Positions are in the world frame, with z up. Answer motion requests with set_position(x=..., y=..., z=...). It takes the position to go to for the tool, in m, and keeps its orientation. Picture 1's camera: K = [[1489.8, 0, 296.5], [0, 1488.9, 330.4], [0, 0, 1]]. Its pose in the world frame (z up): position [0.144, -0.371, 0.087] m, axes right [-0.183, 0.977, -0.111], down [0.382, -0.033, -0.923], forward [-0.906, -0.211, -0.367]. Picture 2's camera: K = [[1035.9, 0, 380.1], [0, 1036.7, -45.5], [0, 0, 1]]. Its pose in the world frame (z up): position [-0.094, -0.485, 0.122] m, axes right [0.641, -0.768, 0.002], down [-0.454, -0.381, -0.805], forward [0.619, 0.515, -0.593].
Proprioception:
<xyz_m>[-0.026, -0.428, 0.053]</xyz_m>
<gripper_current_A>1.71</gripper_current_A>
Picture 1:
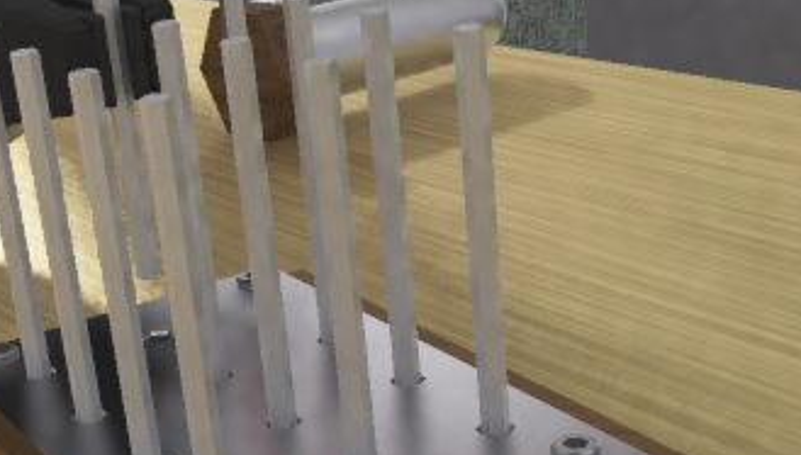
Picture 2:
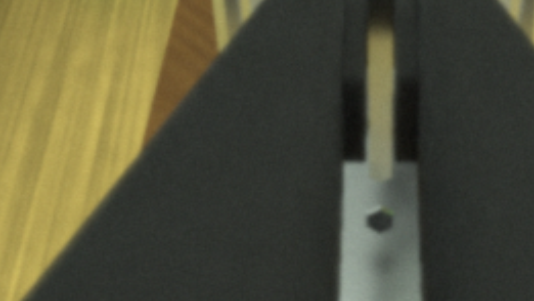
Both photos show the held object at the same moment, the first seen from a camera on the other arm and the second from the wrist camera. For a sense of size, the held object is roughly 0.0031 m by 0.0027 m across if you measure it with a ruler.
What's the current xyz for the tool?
[-0.026, -0.428, 0.053]

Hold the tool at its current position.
set_position(x=-0.026, y=-0.428, z=0.053)
